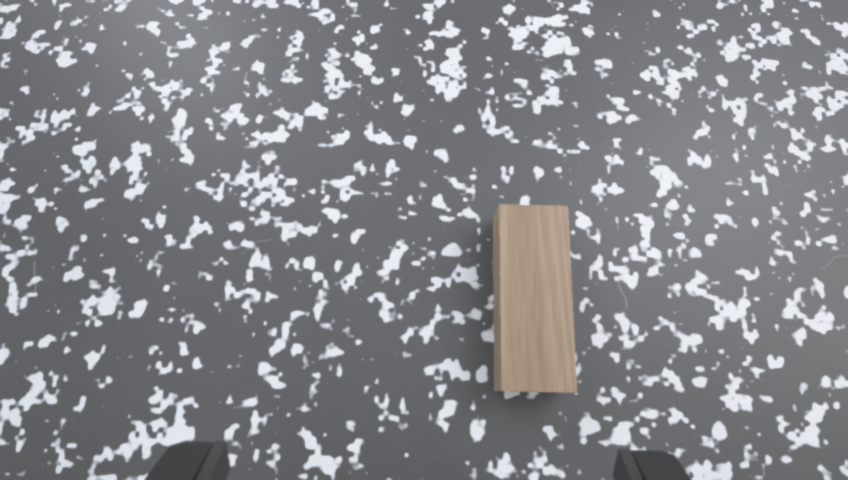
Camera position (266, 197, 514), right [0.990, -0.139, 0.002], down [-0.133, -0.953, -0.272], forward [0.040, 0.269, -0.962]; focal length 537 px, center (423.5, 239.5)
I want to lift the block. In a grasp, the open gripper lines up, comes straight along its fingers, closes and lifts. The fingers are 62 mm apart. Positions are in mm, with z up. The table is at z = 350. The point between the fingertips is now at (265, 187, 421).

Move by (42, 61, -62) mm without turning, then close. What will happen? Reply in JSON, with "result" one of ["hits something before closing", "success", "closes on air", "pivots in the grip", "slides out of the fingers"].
{"result": "success"}

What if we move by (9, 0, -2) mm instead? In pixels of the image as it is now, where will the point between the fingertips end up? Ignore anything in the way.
(472, 447)
